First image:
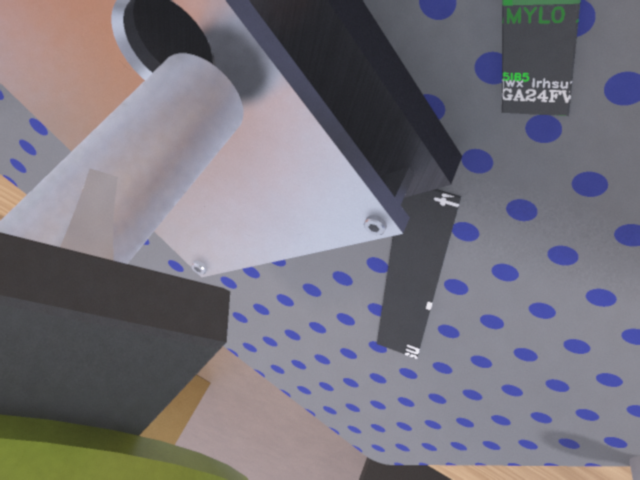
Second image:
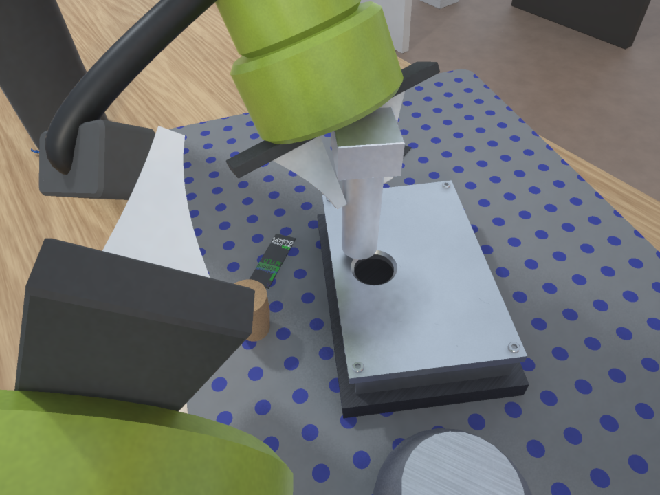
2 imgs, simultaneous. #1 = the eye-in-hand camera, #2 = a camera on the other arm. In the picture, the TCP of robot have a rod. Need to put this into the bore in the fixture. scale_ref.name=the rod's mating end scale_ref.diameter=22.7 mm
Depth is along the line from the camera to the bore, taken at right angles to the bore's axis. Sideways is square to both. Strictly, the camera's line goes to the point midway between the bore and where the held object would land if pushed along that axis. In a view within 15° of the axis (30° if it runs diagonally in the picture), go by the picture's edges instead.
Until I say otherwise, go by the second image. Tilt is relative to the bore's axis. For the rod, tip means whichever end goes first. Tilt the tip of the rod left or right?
Right

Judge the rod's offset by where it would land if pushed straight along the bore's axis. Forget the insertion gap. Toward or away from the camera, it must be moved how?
Toward the camera

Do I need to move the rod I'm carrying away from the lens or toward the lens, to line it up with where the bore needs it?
I need to move it toward the lens.

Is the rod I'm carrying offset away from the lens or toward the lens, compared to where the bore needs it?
It's offset away from the lens.

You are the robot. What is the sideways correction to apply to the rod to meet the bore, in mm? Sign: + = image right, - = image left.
+9 mm

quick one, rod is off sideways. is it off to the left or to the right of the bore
to the left
